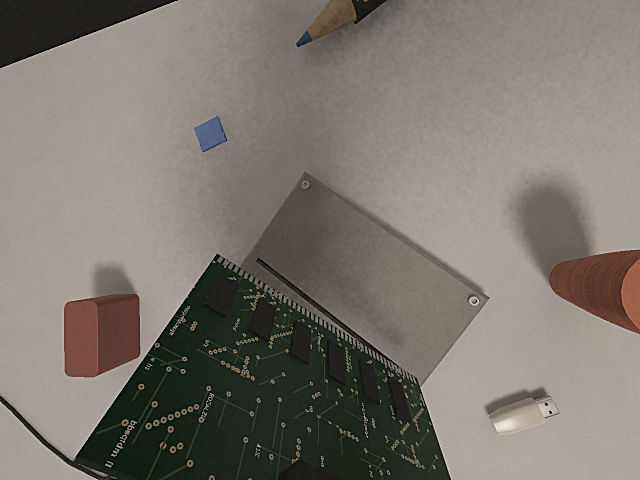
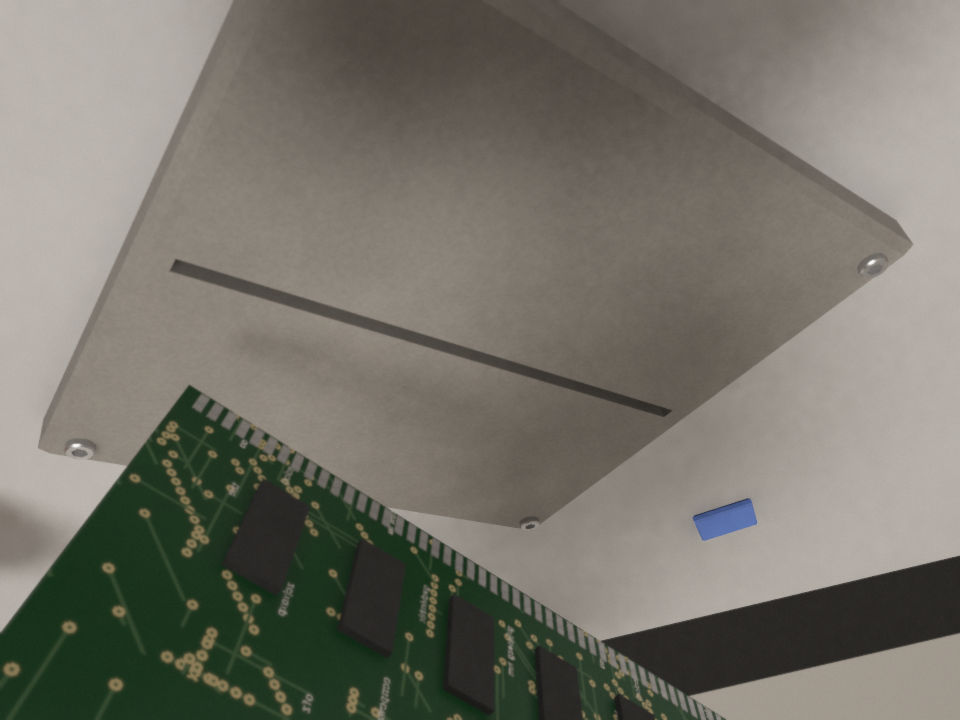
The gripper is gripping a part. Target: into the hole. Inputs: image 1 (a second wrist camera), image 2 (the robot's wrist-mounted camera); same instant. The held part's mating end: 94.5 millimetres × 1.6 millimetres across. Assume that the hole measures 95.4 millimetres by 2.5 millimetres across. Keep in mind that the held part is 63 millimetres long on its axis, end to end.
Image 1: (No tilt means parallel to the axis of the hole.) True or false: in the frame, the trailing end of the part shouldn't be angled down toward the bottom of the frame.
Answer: True

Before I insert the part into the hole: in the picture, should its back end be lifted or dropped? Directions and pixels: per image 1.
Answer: Lifted

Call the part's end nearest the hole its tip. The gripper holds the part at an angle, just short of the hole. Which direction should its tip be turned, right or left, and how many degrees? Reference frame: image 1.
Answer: Right, 9 degrees

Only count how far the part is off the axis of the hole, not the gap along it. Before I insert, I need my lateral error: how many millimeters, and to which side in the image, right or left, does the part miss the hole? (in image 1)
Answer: 4.0 mm, right

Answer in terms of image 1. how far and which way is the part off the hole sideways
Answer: 4.0 mm right

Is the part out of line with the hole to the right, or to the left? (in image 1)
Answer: right

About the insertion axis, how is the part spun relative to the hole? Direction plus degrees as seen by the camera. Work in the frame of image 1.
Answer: CW 5°

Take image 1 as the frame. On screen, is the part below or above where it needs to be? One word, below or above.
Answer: above

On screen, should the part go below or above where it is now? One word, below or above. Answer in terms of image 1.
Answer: below

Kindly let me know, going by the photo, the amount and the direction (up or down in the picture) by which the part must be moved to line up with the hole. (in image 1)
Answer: Down, 4.9 mm
